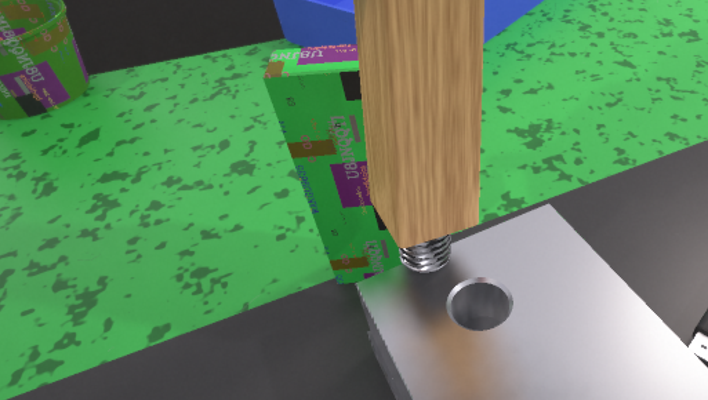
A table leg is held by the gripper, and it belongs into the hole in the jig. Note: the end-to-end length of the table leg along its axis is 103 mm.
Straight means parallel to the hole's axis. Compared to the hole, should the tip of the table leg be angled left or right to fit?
Right.
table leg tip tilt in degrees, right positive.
-6
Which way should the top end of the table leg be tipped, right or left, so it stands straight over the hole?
It should be tipped left.
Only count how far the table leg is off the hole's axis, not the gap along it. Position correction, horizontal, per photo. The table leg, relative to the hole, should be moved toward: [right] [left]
Right
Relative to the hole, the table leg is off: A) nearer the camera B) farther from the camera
B
